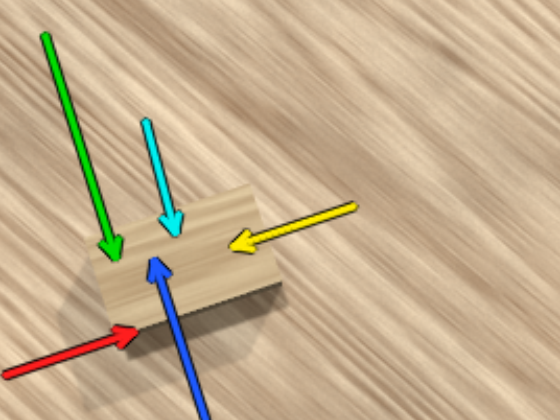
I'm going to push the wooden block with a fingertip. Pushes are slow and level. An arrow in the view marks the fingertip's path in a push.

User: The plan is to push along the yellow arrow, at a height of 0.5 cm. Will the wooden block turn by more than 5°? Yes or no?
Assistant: No
